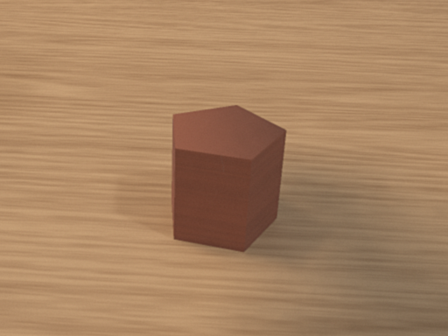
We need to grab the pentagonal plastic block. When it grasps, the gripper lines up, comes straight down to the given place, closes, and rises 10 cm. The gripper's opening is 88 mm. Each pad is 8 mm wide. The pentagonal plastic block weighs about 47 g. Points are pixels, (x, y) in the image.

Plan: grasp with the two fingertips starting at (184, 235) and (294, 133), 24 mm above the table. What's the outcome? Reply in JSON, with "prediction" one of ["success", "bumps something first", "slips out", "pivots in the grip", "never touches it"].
{"prediction": "success"}
